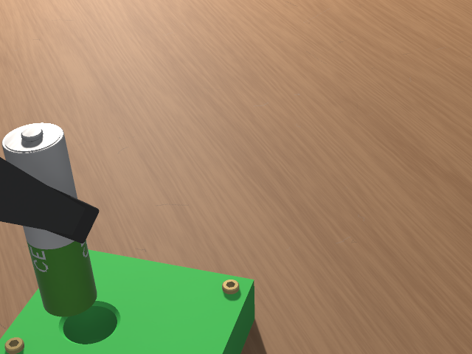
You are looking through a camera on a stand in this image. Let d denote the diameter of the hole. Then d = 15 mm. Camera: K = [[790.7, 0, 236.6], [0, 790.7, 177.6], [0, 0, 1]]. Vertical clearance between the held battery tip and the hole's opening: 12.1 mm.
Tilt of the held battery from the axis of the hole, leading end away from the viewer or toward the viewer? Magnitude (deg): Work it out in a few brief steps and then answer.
If it were straight, the held battery would be seen about 49° from end-on
It's seen about 50° from end-on
Its back end leans 50 - 49 = 1° away from the viewer, so its leading end points toward the viewer
So: toward, 1°
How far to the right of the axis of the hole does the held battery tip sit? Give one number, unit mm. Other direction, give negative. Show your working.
Leading end at (70,299), hole at (89,321)
Gap along the axis ≈ 12.1 mm
Pushed straight in, it lands at (76,332)
Its miss has a component of 14.6 px to the left
Scale that way ≈ 3.71 px/mm
Offset = 14.6 / 3.71 = 3.9 mm
So: -3.9
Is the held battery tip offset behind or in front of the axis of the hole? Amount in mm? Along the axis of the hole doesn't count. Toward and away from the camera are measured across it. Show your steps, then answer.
Leading end at (70,299), hole at (89,321)
Gap along the axis ≈ 12.1 mm
Pushed straight in, it lands at (76,332)
Its miss has a component of 7.3 px toward the viewer
Scale that way ≈ 2.5 px/mm
Offset = 7.3 / 2.5 = 2.9 mm
So: in front, 2.9 mm
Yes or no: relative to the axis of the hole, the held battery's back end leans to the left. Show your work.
Leading end at (70,299)
50 mm back along its center line: (32,136)
If it were straight, that would be at (39,138)
The difference has a component of 6.0 px to the left
At about 4.45 px/mm, that's 6.0 / 4.45 = 1.3 mm
Its back end leans asin(1.3 / 50) = 1° that way, so its leading end points to the right
So: yes
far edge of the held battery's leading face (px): (67,282)
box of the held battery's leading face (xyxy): [43, 281, 97, 317]
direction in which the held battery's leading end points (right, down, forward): [0.06, 0.84, 0.54]
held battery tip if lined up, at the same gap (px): (83,289)
